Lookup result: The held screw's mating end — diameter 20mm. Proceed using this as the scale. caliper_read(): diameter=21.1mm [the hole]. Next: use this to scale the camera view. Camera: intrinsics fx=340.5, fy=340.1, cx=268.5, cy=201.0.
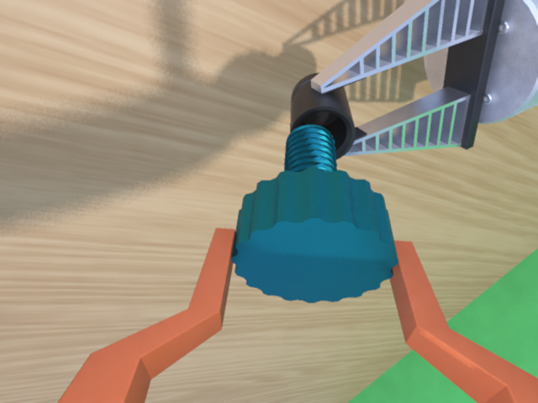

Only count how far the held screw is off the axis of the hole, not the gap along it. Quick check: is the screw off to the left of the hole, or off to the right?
It's off to the left.

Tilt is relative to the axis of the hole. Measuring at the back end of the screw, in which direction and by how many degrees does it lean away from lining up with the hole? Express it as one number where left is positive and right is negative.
+2°

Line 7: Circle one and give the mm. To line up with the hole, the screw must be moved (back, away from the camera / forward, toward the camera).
Back, away from the camera, 3.4 mm

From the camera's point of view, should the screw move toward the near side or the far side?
Toward the far side.

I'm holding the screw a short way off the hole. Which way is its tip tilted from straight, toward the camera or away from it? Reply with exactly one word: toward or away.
toward

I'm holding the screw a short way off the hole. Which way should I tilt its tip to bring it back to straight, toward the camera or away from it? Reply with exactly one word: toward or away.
away
